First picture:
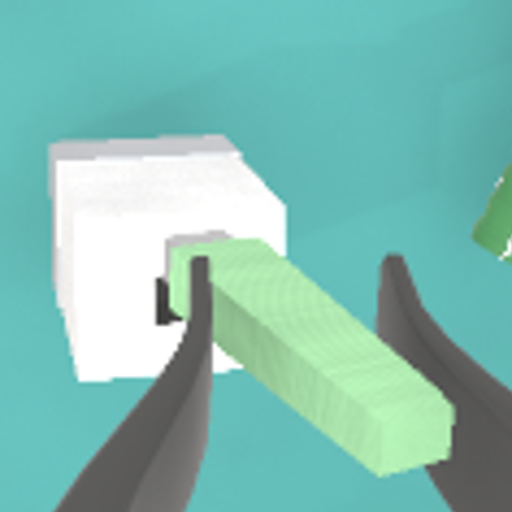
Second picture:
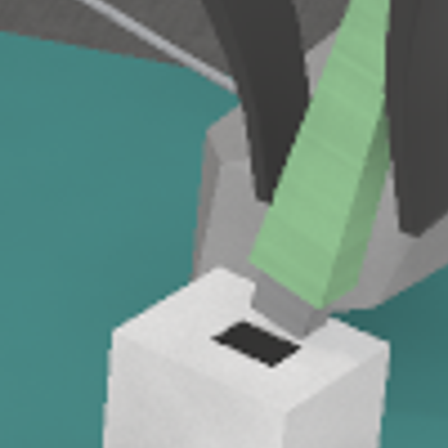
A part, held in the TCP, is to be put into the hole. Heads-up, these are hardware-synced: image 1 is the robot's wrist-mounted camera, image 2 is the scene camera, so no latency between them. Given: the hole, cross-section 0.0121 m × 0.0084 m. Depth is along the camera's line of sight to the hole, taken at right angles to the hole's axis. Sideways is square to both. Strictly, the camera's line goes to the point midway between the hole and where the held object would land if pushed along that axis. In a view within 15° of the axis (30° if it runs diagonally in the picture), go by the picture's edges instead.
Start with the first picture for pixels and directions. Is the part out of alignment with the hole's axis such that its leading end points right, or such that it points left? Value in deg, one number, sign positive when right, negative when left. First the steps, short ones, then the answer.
Leading end at (191, 252)
50 mm back along its center line: (341, 377)
If it were straight, that would be at (268, 385)
The difference has a component of 69.5 px right
At about 7.84 px/mm, that's 69.5 / 7.84 = 8.9 mm
Its rear end leans asin(8.9 / 50) = 10° that way, so its leading end points left
Answer: -10
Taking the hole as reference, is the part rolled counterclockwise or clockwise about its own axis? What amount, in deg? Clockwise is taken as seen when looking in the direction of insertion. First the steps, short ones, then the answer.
Across its leading end, its midline runs from (190, 271) to (191, 232)
Matched to the hole, that would run from (191, 271) to (191, 232)
So it's rolled about 0°
Answer: 0°
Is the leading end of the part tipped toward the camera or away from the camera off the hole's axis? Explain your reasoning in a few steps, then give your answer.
Leading end at (191, 252)
50 mm back along its center line: (341, 377)
If it were straight, that would be at (268, 385)
The difference has a component of 33.3 px away from the camera
At about 6.58 px/mm, that's 33.3 / 6.58 = 5.1 mm
Its rear end leans asin(5.1 / 50) = 6° that way, so its leading end points toward the camera
Answer: toward
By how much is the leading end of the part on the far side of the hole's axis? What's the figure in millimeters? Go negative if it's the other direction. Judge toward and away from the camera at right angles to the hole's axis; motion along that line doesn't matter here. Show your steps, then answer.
The first picture: leading end at (191, 252), hole at (190, 298)
The second picture: leading end at (287, 316), hole at (256, 343)
Let g be the gap along the axis, d the offset away from the first picture's camera, and s the offset to the right in the first picture
s ≈ 3.8 mm
In the first picture it looks -6.9 mm out along the axis: 0.42 g + 0.91 d - 0.02 s = -6.9
In the second picture it looks 5.1 mm out along the axis: 0.85 g - 0.52 d - 0.05 s = 5.1
Solving: g = 1.3 mm, d = -8.1 mm
Answer: -8.1
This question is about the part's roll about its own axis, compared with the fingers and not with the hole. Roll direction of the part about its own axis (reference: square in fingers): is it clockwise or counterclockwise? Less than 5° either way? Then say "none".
none
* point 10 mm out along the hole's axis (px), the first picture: (202, 322)
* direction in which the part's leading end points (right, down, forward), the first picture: [-0.29, -0.20, 0.93]
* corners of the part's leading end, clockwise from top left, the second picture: (251, 307), (276, 292), (324, 325), (299, 341)
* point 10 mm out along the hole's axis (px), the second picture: (262, 292)
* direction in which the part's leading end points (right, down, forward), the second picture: [-0.14, 0.78, 0.61]
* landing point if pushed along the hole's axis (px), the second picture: (287, 322)
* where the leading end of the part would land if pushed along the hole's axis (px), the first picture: (189, 250)
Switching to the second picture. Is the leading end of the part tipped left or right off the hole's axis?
left
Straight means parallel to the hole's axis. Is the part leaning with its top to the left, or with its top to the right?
Top to the right
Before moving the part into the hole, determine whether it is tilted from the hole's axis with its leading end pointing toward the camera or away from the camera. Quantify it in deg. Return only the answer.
away, 7°
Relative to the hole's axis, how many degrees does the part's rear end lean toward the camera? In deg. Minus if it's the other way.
7
